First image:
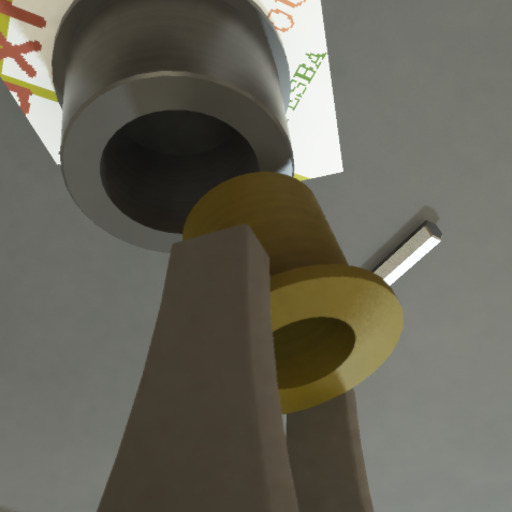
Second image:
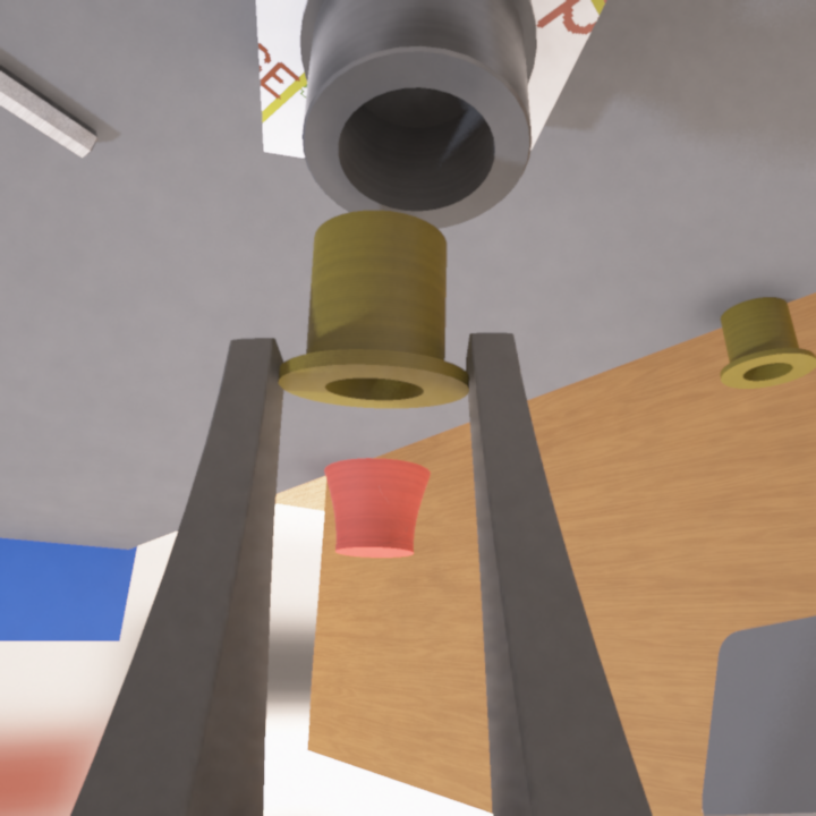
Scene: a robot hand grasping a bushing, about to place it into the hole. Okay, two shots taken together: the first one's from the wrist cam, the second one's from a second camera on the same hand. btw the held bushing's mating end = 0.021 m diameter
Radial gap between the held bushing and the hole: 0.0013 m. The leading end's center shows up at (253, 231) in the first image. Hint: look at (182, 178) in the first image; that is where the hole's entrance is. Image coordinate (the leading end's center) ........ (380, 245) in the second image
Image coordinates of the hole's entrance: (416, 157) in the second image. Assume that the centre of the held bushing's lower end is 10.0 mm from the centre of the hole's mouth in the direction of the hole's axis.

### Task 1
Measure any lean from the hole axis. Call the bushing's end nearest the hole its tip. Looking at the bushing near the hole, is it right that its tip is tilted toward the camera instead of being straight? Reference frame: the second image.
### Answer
Yes
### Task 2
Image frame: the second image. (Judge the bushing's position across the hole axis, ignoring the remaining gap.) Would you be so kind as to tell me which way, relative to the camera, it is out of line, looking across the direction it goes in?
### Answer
Away from the camera
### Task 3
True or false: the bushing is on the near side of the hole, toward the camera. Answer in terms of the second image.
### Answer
False
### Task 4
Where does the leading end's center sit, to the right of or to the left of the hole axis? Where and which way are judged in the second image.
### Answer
left
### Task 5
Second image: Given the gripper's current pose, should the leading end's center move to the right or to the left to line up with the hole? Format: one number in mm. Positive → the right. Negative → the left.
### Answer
5
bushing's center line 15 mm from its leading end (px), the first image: (282, 306)
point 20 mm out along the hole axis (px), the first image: (189, 282)
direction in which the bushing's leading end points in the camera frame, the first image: [-0.32, -0.81, 0.50]
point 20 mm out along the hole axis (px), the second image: (414, 268)
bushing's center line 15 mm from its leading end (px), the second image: (377, 336)
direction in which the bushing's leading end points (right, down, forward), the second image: [0.03, -0.98, 0.20]
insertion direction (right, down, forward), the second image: [0.02, -0.93, 0.37]
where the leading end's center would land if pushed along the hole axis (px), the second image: (383, 195)
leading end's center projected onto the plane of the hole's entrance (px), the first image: (246, 183)
